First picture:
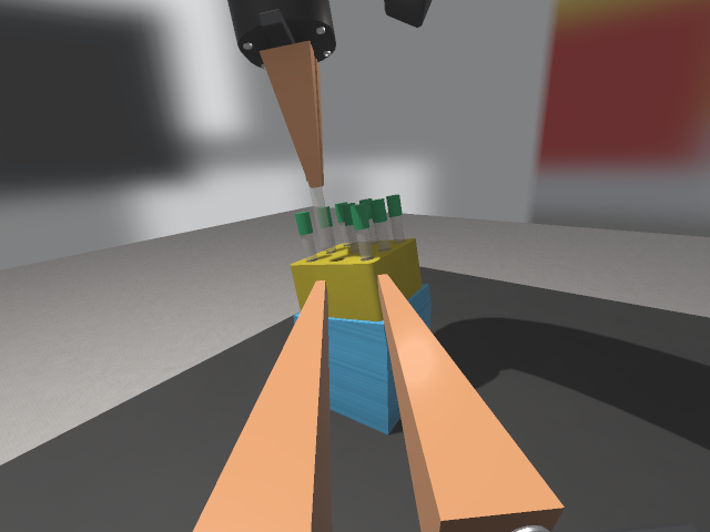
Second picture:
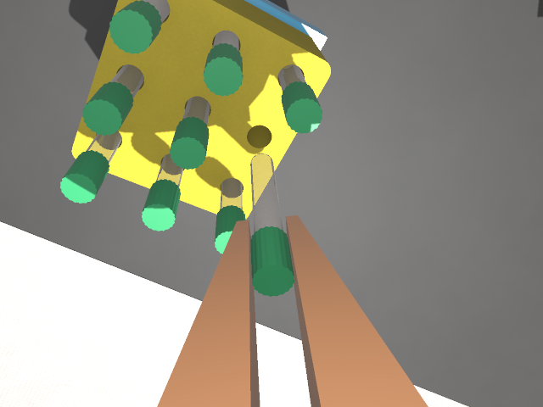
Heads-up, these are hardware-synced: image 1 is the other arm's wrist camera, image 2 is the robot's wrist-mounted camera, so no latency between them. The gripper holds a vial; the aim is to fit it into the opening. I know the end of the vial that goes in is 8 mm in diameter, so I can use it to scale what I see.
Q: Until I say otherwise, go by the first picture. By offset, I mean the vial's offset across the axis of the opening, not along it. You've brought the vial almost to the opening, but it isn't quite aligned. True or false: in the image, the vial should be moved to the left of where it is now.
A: False
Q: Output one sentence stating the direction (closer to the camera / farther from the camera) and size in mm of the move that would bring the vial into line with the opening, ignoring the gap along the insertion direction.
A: Move it 0.8 mm closer to the camera.
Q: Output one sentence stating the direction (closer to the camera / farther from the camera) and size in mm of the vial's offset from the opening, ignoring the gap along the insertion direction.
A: The vial is 0.8 mm farther from the camera.
